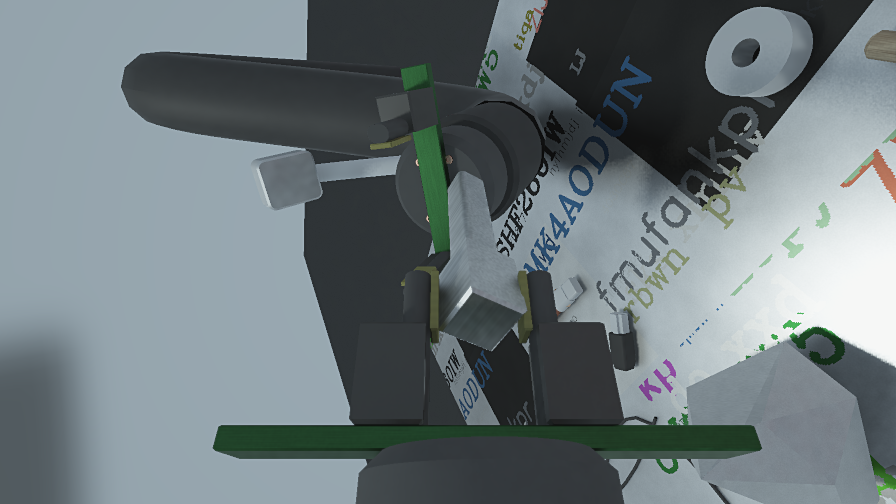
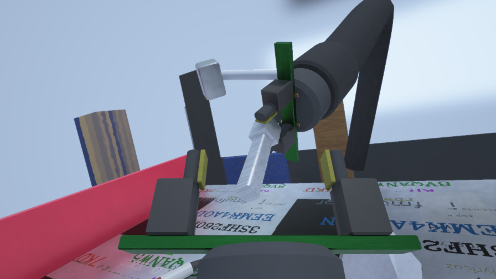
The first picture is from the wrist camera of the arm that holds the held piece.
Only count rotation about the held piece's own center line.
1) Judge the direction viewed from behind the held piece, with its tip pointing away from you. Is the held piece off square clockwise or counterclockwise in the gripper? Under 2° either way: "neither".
clockwise
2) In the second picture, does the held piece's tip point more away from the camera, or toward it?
toward
